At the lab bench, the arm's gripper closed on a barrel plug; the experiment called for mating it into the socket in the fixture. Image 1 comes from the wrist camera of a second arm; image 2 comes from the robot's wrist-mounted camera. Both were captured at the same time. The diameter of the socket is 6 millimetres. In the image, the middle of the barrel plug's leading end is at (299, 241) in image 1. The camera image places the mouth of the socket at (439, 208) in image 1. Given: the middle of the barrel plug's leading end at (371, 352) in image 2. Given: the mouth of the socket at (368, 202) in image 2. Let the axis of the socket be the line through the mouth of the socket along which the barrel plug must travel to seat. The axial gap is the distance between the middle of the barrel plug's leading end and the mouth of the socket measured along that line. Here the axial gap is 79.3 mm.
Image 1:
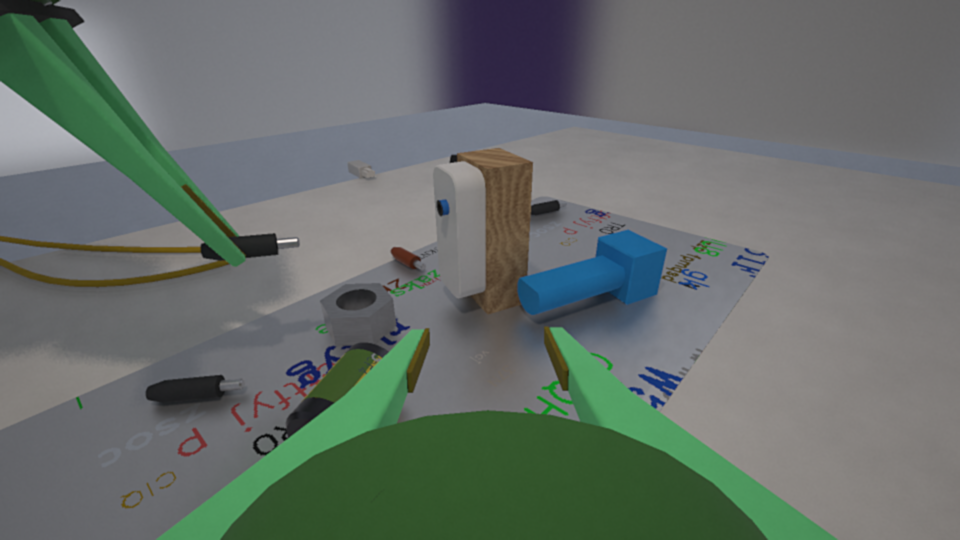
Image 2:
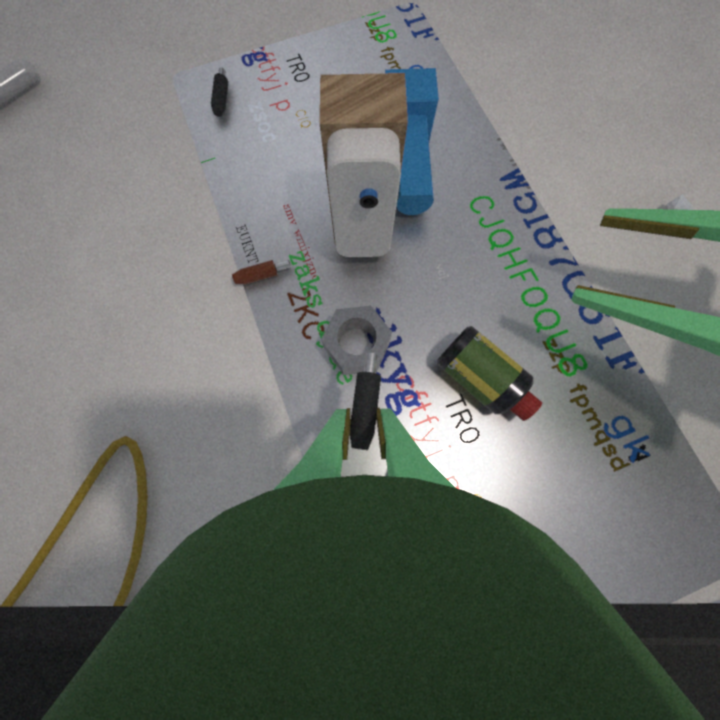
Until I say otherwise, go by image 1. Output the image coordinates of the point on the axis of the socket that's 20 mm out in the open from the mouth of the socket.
(407, 214)
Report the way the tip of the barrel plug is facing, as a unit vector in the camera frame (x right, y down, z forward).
[0.95, -0.12, 0.29]
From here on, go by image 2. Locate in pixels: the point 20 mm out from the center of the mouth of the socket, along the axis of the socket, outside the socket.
(369, 236)
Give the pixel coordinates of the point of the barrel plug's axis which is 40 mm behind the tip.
(361, 438)
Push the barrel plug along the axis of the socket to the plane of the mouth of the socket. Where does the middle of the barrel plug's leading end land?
(368, 208)
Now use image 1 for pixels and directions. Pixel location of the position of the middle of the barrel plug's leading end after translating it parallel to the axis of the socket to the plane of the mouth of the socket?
(440, 215)
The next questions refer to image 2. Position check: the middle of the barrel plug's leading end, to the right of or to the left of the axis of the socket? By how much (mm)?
left, 0.1 mm
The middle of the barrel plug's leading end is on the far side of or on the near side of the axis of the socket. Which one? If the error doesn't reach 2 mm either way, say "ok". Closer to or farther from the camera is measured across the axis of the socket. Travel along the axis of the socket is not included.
far side
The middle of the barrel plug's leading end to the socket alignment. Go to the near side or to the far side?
near side
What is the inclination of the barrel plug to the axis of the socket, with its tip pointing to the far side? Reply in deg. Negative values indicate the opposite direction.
3
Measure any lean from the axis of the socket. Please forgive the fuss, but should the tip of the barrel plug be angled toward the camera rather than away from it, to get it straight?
Yes
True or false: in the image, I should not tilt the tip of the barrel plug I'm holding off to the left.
False
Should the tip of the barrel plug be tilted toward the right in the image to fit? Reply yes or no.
no
